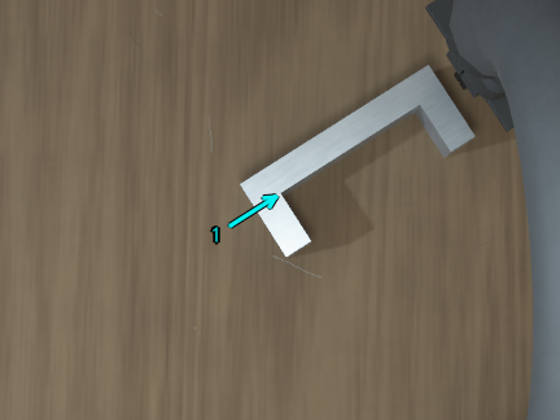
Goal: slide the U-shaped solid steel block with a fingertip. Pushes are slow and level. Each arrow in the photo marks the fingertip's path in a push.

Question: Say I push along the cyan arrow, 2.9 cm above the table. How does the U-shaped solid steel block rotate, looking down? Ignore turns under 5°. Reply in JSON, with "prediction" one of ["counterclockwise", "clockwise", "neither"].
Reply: {"prediction": "neither"}
